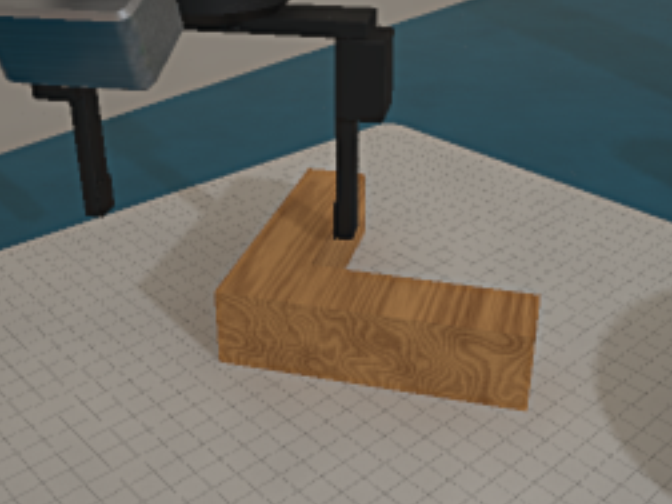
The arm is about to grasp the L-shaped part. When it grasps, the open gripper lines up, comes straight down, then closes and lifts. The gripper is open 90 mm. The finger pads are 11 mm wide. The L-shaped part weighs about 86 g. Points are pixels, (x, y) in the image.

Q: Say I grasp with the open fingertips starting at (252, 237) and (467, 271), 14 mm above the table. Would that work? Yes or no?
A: Yes
